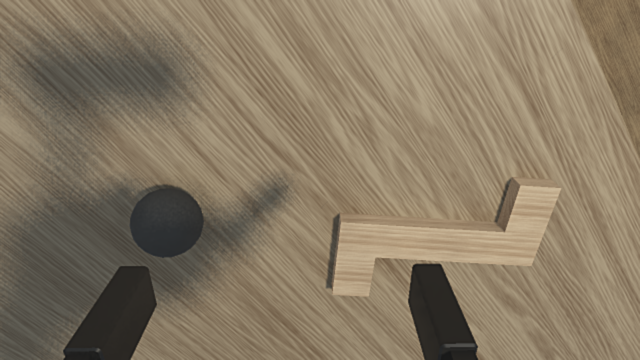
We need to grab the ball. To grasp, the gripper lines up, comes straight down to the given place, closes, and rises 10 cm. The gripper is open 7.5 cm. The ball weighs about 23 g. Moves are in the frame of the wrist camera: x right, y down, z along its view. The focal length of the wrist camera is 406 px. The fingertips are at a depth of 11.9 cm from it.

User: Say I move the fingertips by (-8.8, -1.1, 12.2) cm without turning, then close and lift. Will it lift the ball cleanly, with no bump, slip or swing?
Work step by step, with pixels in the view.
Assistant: Open fingertips: (89, 213) and (215, 212)
Their height above the table: 2.5 cm
Way in: clear.
The fingers overlap it by 1.7 cm from their tips.
Width at the pads: 3.9 cm
Once gripped, the pads press on it about 15° from head-on.
Weight: about 23 g
Center of mass: (167, 222), 0.9 cm horizontally from the middle of where it's gripped
The pads can hold that.
Answer: Yes.
